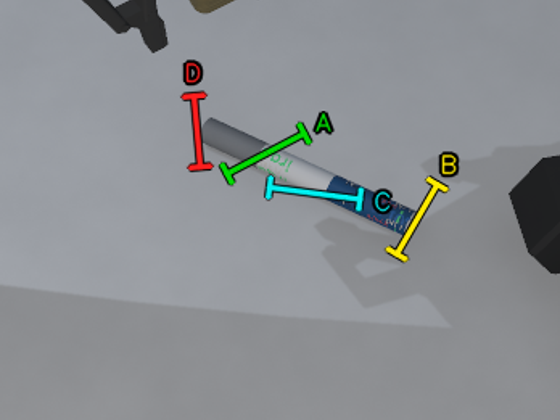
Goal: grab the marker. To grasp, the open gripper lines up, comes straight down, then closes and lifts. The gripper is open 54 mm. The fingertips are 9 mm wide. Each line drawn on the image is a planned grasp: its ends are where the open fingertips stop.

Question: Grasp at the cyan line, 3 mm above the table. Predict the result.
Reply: A finger hits the marker on the way in.
